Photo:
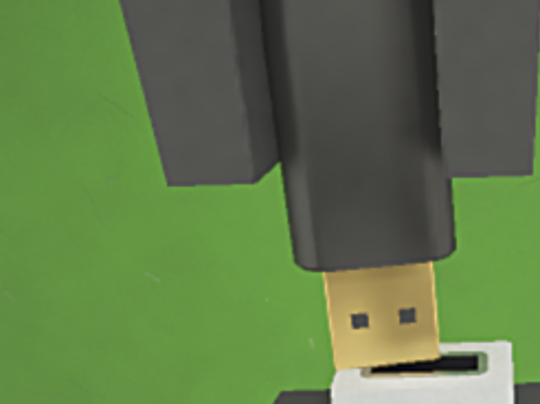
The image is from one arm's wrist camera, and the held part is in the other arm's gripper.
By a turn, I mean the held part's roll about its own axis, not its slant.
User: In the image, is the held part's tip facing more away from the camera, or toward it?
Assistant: Away
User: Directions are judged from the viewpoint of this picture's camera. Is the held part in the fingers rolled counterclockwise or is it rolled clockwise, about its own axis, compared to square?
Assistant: Counterclockwise
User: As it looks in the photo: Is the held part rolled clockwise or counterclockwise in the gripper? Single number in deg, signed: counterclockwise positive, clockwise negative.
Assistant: 11.0
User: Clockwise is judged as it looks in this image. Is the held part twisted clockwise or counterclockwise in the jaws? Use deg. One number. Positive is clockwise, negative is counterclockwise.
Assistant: -11.0
